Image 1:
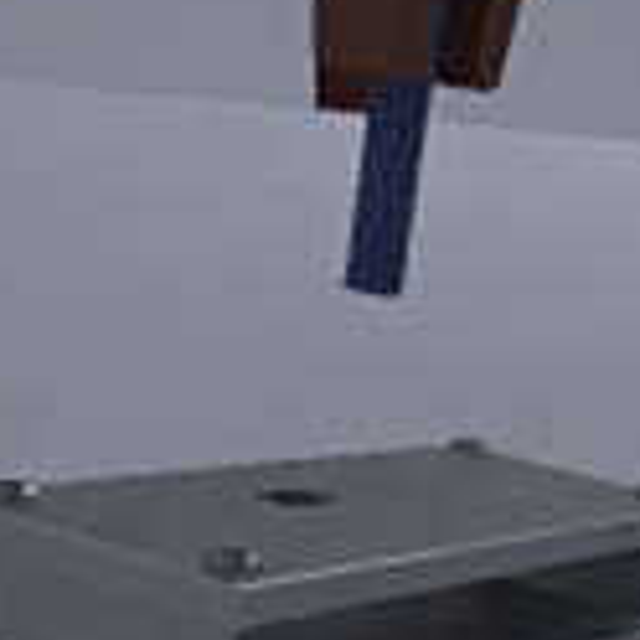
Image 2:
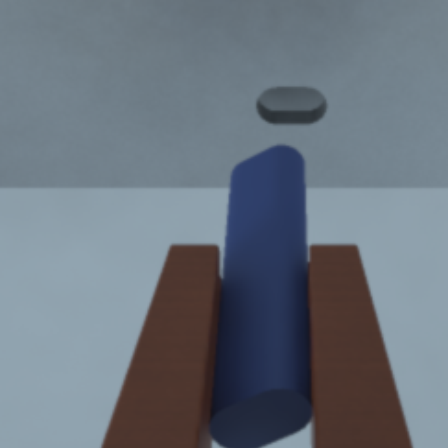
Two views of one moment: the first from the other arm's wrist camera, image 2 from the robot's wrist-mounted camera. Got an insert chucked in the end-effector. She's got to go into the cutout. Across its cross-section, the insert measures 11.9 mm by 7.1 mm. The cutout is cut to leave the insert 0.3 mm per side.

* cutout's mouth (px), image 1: x=298, y=497
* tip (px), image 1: x=373, y=290
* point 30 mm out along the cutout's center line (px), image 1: x=325, y=265
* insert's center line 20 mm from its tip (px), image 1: x=396, y=126
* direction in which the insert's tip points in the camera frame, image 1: [-0.16, 0.93, 0.32]
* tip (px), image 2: x=267, y=171
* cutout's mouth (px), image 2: x=291, y=106
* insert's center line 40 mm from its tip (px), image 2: x=262, y=361
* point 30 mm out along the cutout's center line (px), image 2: x=292, y=207
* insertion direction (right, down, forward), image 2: [0.00, -0.48, 0.87]
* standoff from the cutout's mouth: 27.8 mm
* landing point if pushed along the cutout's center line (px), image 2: x=270, y=81
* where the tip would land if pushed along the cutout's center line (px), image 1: x=346, y=504

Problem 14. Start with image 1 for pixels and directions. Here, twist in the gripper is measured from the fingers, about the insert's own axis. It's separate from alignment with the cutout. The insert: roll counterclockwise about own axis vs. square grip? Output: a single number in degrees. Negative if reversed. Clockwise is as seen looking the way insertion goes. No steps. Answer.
30

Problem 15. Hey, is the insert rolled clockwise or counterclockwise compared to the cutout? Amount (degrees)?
counterclockwise, 30°

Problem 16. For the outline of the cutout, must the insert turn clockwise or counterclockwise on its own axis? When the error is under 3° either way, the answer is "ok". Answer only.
clockwise

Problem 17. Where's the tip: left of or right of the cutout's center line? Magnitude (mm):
right, 6.3 mm
